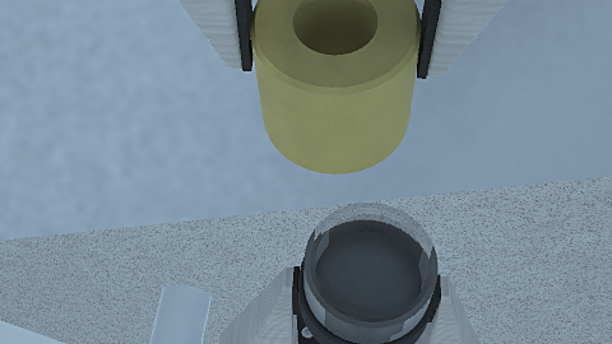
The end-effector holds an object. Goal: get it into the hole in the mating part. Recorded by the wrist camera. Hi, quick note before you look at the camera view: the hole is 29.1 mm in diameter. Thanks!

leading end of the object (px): [336, 109]
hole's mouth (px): [370, 262]
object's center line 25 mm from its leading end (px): [335, 28]
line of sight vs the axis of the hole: 23.6 degrees
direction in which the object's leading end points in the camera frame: [0.03, 0.55, 0.84]
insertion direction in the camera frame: [-0.01, 0.56, 0.83]
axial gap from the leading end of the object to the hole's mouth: 64.0 mm
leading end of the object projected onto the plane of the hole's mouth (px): [327, 246]
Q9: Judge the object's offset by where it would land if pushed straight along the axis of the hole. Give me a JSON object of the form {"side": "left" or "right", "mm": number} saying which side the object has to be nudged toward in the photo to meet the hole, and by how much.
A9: {"side": "right", "mm": 11.6}
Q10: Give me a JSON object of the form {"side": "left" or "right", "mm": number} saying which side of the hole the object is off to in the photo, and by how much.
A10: {"side": "left", "mm": 11.6}
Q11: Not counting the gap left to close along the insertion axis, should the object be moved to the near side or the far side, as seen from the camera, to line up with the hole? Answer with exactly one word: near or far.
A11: near
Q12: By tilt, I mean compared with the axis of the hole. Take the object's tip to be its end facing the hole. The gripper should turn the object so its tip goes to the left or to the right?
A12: So the tip goes to the left.
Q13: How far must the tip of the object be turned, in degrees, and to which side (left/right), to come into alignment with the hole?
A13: 2.1 degrees, left
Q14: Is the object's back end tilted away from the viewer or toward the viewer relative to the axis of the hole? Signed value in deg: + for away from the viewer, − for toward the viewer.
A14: -1.2
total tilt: 2.5 degrees
